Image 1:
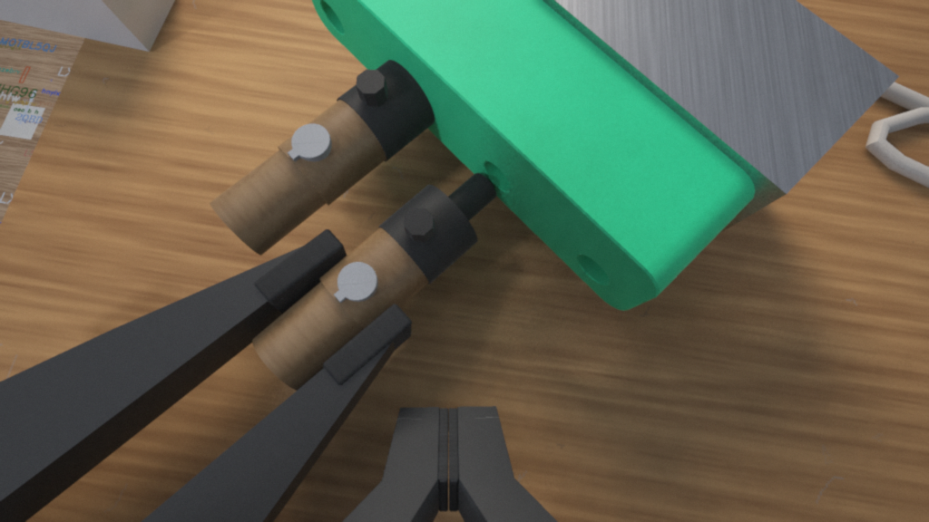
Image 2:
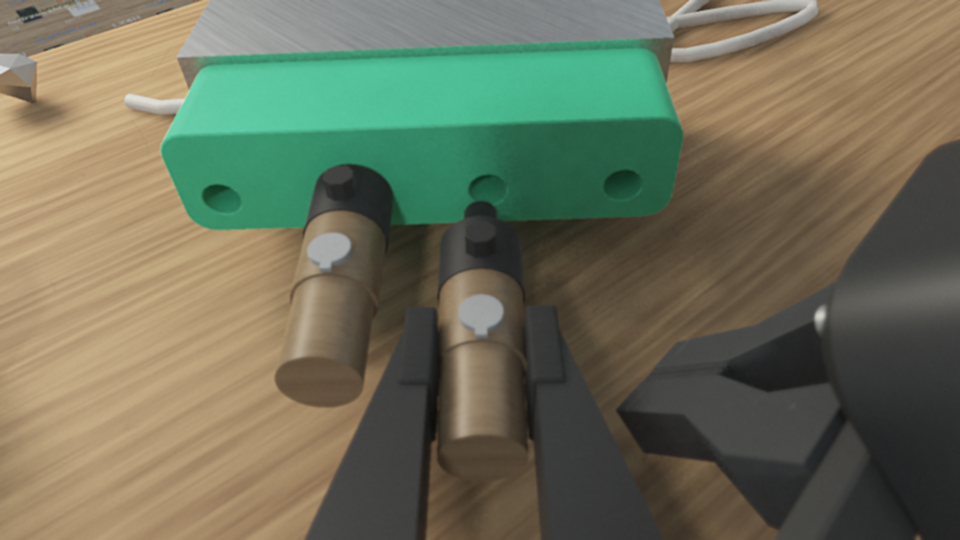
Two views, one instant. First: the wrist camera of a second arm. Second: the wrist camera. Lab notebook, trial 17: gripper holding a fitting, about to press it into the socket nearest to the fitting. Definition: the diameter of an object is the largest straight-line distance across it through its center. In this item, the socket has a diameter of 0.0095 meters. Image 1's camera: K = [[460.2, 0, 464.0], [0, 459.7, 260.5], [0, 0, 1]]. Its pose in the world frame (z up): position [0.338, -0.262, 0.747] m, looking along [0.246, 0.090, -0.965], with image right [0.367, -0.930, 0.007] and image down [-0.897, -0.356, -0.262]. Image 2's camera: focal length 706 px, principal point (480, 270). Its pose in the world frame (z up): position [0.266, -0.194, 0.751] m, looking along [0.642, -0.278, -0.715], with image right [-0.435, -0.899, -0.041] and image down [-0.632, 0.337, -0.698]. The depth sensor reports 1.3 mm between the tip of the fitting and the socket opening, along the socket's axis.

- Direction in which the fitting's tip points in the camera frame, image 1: [0.73, -0.66, 0.18]
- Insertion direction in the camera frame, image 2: [0.00, -0.72, 0.70]
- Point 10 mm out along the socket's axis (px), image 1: (467, 202)
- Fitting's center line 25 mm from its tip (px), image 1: (415, 245)
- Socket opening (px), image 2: (487, 190)
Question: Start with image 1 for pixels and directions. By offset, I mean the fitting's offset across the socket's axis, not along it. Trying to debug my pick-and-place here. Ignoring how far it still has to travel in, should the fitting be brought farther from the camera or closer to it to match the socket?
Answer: Closer
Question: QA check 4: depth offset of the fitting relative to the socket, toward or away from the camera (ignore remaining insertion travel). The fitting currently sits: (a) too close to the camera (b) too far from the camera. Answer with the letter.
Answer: b
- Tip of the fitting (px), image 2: (480, 212)
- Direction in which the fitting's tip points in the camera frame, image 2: [0.00, -0.72, 0.70]
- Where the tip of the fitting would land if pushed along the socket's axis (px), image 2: (480, 209)
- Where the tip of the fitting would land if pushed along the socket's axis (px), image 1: (489, 181)
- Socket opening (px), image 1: (496, 177)
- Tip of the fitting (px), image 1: (486, 184)
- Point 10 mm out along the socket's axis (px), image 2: (488, 217)
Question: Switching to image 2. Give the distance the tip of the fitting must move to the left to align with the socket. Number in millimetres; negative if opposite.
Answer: -1.9
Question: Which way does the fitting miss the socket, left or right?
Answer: left
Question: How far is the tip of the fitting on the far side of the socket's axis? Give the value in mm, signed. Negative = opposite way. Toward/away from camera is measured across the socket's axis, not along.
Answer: 6.1
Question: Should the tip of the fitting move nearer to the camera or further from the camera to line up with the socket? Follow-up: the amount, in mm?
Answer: 6.1 mm nearer
